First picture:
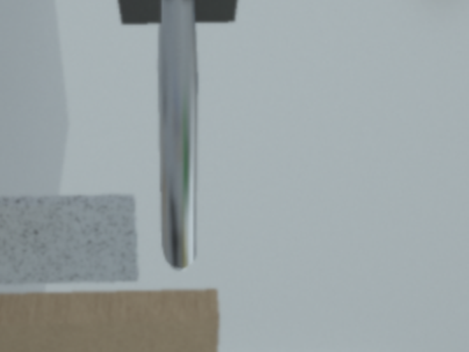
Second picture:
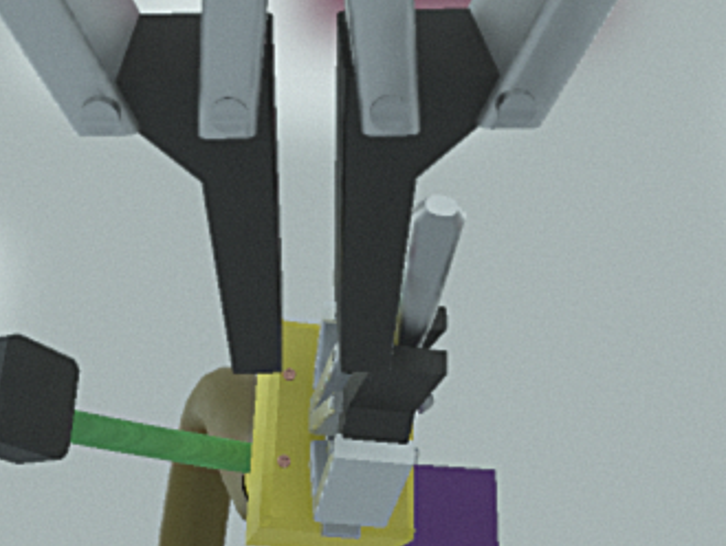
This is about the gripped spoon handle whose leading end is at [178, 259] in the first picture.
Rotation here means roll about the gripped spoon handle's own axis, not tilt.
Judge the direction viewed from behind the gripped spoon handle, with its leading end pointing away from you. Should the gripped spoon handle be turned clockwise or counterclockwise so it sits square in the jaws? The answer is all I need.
Clockwise

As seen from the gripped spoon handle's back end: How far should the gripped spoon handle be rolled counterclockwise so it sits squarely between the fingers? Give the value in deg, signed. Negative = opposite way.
-11

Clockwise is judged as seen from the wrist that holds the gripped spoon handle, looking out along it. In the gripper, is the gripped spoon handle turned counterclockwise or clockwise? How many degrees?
11 degrees counterclockwise
